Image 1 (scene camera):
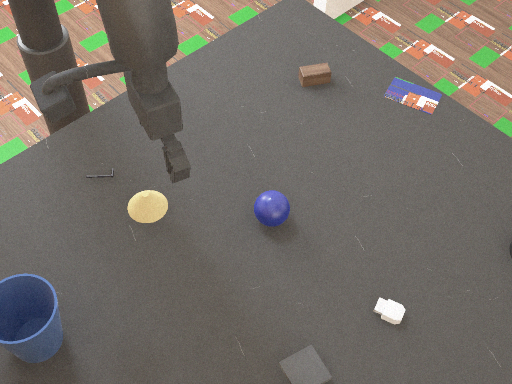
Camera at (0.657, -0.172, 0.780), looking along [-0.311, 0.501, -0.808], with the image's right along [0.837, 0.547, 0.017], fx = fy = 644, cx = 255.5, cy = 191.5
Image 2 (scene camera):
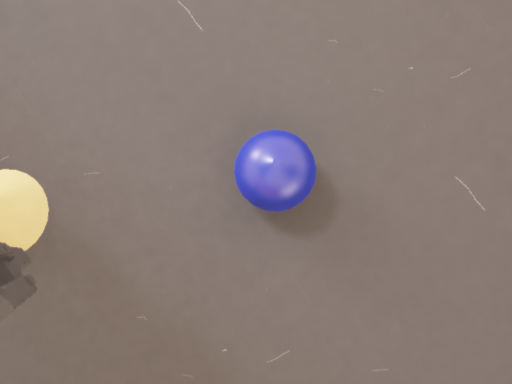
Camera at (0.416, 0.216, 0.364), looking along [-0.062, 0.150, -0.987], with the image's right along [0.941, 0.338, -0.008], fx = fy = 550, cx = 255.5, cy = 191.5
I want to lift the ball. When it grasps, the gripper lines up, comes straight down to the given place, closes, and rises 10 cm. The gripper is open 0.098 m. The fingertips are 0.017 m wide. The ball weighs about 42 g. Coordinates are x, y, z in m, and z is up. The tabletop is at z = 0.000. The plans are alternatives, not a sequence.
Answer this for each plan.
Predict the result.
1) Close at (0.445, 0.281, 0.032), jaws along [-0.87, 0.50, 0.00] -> A finger hits the ball on the way in.
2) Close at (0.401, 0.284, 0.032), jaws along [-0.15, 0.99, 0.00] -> It's held firmly, and lifts cleanly.
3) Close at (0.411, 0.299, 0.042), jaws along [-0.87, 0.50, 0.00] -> It slips out of the fingers as they lift.
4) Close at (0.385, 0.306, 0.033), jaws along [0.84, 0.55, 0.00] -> A finger catches its edge, and pushes it aside.
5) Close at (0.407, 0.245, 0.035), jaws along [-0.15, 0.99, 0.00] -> A finger hits the ball on the way in.
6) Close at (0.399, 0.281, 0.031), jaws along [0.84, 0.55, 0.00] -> It's held firmly, and lifts cleanly.
